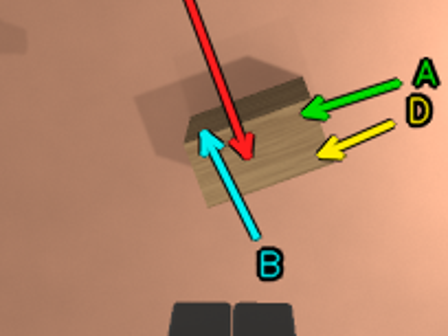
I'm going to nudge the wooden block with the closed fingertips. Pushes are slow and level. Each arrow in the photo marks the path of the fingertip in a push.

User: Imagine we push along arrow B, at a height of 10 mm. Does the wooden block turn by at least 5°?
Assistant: Yes.
